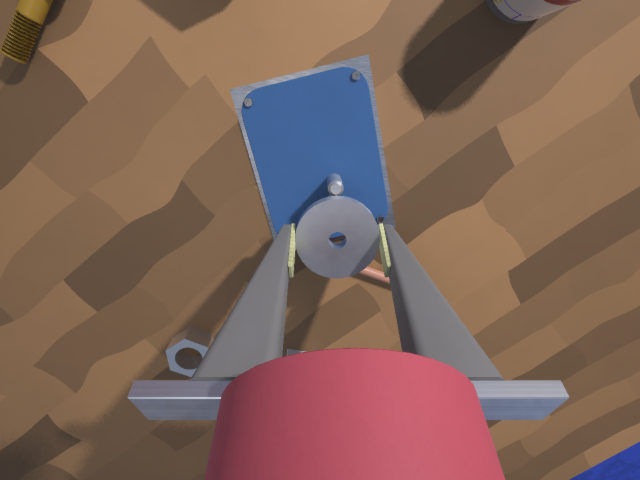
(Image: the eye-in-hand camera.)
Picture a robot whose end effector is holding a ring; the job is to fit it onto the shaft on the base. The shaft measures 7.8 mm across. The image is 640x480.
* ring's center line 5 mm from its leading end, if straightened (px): (337, 239)
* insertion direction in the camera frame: [0.00, -0.35, 0.94]

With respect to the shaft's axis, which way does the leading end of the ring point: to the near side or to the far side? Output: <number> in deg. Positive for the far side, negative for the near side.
0
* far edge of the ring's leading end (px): (342, 271)
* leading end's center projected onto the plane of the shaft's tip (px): (336, 234)
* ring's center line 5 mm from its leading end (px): (337, 239)
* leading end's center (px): (336, 235)

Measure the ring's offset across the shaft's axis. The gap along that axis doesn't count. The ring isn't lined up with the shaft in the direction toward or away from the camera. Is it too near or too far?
Too far

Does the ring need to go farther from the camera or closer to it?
Closer to the camera, by 24 mm.
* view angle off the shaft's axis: 13°
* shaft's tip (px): (335, 189)
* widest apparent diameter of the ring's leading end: 82 px
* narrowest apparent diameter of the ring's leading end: 76 px
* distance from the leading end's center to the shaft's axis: 2.4 cm
